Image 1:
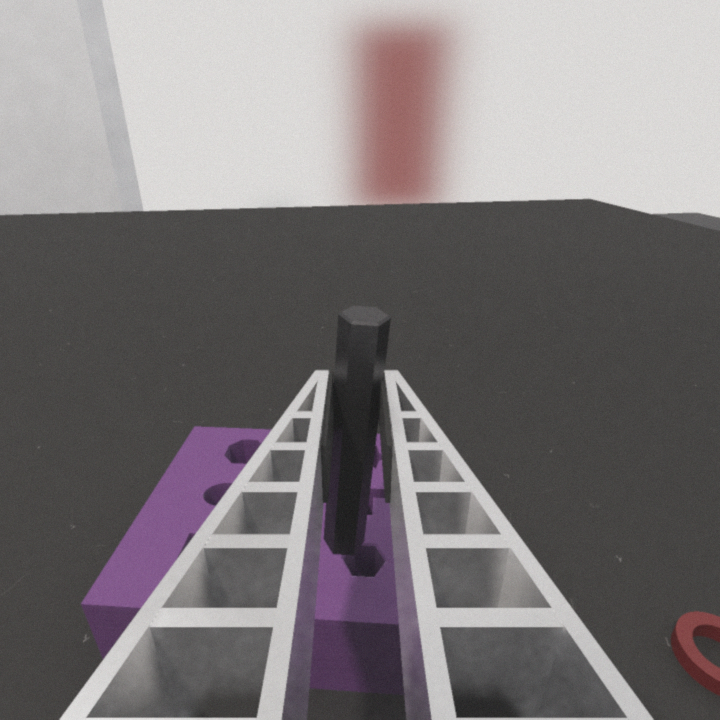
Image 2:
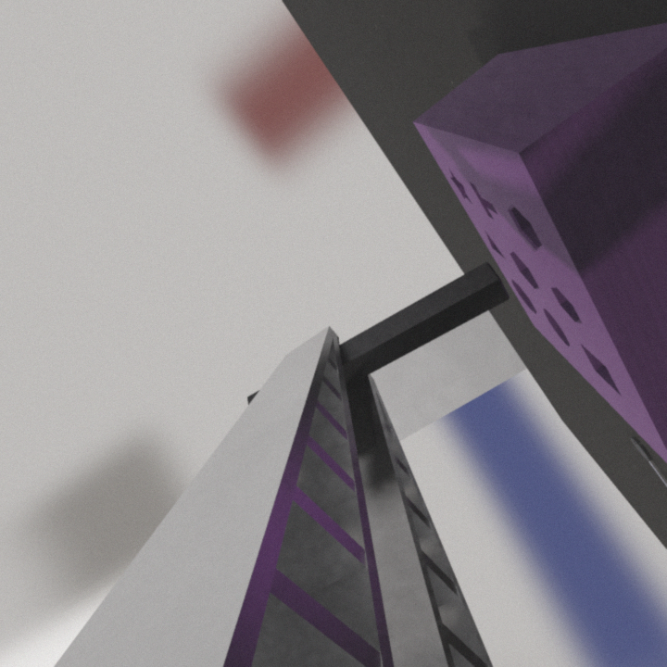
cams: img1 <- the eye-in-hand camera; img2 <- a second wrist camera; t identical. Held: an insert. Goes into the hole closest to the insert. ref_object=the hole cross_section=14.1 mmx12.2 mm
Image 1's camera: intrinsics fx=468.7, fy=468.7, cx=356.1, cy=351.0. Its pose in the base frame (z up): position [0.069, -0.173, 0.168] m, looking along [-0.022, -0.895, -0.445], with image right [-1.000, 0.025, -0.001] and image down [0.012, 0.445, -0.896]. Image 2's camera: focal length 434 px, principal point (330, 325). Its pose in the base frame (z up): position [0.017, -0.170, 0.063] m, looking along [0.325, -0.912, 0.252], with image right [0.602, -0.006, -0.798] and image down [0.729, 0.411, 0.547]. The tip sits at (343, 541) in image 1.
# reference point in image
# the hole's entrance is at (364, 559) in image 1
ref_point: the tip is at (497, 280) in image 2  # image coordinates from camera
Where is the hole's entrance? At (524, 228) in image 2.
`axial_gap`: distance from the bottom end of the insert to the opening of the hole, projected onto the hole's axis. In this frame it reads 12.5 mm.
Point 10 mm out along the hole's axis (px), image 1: (364, 537)
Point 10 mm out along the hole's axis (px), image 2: (489, 251)
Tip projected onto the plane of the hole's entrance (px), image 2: (542, 252)
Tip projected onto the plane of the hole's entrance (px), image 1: (344, 569)

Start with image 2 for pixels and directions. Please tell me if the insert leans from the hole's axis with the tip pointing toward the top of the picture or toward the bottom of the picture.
Down

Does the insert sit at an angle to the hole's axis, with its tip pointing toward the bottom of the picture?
Yes

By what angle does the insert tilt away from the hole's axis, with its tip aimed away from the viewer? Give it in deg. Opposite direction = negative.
2.0

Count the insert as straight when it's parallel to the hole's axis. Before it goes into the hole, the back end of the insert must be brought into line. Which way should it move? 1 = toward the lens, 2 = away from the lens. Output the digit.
2

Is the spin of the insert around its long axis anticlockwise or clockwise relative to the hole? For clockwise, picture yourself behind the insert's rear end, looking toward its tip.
Anticlockwise

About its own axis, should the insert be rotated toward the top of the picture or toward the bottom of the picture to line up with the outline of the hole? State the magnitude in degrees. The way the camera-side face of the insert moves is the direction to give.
Down, 3.9°
